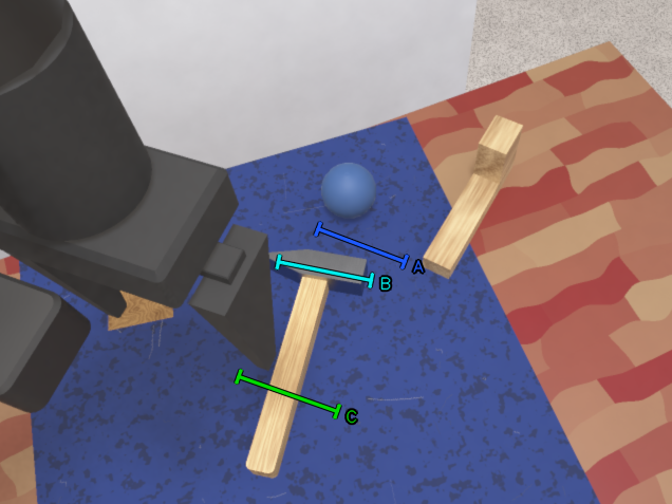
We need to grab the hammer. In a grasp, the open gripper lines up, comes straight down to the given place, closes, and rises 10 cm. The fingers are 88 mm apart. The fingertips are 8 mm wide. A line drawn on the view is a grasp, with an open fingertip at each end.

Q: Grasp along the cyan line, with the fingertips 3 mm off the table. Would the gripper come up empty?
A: Yes.
